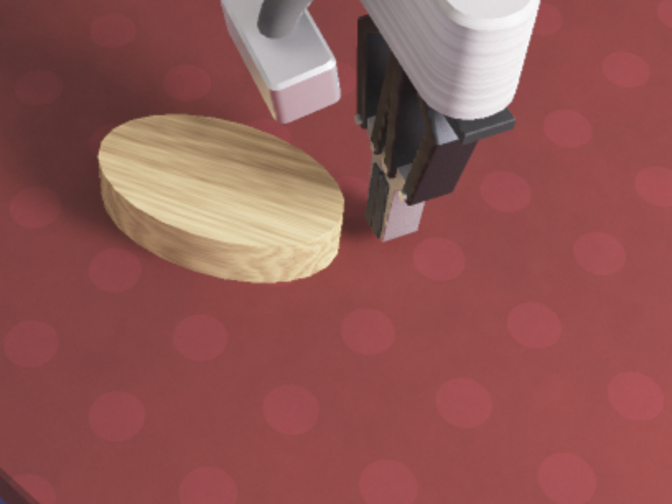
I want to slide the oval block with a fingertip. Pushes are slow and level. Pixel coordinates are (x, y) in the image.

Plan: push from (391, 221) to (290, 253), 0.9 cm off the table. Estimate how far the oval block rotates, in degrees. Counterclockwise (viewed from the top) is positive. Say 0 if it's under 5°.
-20
